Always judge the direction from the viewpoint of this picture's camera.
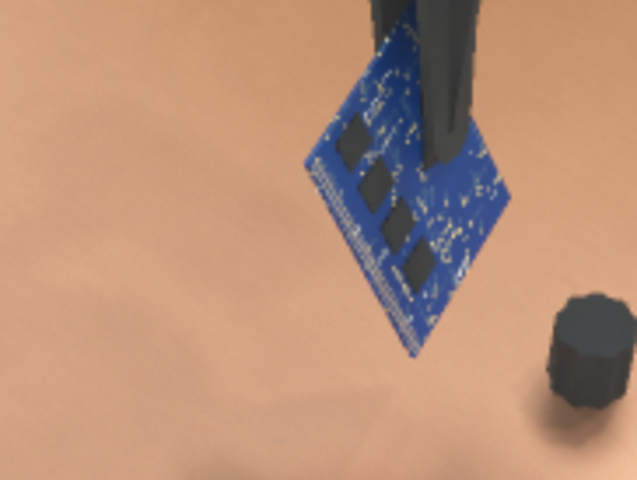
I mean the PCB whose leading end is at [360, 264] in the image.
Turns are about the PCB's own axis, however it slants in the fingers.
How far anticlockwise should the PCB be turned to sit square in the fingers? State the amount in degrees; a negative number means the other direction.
-11
